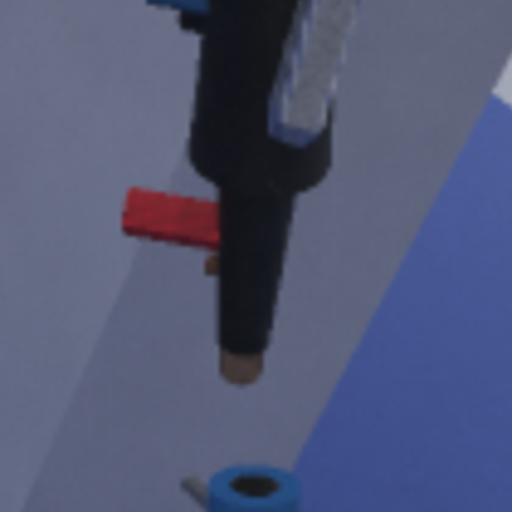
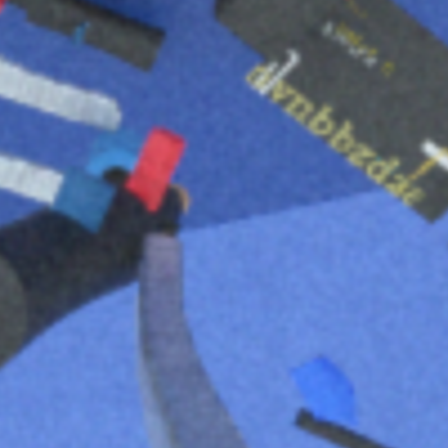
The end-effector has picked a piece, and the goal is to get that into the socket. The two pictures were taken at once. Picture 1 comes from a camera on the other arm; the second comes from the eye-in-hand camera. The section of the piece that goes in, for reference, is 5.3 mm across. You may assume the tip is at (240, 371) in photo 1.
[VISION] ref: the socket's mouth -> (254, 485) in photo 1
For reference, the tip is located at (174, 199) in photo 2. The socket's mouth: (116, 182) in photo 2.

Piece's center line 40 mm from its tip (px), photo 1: (265, 83)
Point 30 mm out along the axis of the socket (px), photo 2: (111, 225)
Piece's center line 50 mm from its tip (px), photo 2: (51, 262)
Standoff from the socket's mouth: 10.7 mm
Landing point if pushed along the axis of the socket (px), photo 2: (173, 185)
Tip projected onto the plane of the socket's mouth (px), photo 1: (238, 450)

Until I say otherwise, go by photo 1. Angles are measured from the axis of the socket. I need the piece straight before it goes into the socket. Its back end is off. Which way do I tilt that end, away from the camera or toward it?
Away from the camera.

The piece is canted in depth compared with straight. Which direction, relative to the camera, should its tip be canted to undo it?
Toward the camera

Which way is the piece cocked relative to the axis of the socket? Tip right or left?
Left

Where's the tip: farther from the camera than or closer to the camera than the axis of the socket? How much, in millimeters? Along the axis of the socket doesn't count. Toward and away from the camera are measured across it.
Farther, 9.3 mm

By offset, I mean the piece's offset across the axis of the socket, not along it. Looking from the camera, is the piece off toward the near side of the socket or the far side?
Far side

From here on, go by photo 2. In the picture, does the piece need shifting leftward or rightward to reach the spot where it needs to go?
It needs shifting leftward.

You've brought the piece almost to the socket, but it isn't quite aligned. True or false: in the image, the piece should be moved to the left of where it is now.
True

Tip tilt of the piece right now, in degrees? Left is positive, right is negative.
-18.9°

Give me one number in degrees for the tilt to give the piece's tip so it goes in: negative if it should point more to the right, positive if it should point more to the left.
+18.9°
